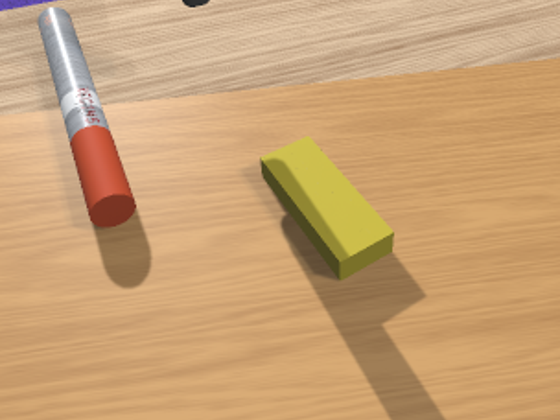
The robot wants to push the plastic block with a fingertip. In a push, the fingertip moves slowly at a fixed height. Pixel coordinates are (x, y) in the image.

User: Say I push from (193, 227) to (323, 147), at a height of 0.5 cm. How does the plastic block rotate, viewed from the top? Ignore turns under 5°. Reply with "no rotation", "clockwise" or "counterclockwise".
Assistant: clockwise
